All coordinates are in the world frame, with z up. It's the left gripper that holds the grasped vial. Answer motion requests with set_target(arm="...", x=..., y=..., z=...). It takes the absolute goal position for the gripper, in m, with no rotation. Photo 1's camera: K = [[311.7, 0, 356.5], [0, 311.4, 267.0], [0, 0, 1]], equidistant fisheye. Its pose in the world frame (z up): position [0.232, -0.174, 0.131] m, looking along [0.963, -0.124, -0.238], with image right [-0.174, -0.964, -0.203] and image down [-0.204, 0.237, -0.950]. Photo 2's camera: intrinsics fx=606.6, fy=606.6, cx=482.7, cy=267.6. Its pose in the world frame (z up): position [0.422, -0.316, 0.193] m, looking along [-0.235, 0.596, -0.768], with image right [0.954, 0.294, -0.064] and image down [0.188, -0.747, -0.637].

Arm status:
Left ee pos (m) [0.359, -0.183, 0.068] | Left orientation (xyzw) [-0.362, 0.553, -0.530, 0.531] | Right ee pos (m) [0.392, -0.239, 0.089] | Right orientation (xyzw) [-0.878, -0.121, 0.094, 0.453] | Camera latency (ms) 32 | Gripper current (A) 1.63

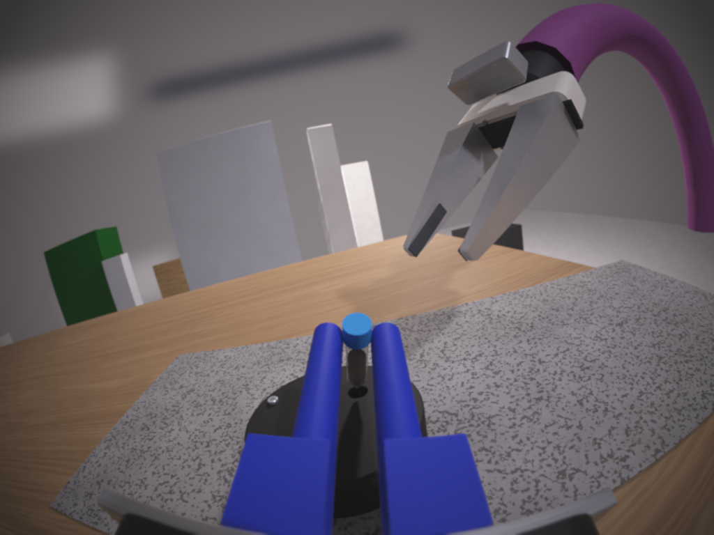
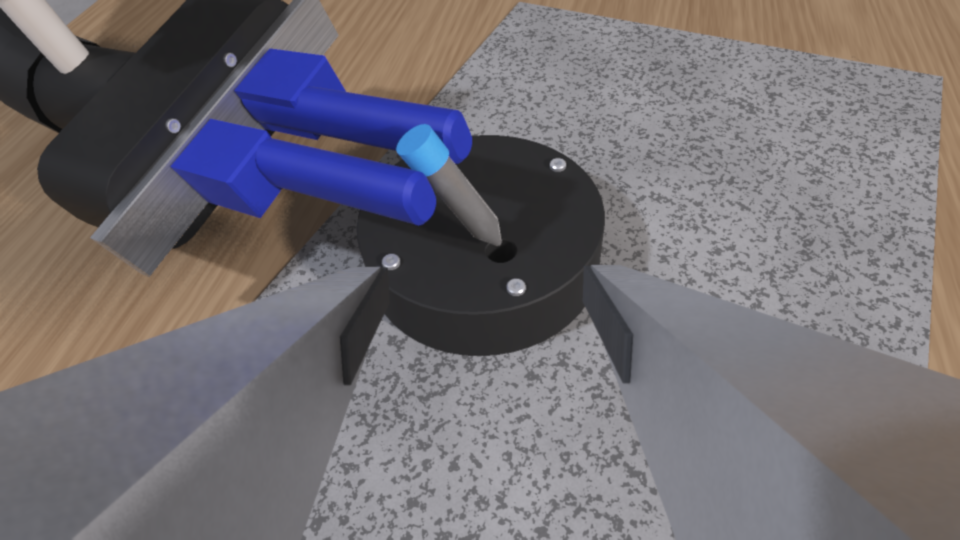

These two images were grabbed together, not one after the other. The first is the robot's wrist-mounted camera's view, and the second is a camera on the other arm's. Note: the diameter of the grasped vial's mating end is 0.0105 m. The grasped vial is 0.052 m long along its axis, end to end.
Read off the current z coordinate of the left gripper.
0.068 m

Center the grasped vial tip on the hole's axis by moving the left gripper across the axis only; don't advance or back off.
set_target(arm="left", x=0.360, y=-0.183, z=0.068)

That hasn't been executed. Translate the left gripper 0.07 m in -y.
set_target(arm="left", x=0.359, y=-0.253, z=0.068)
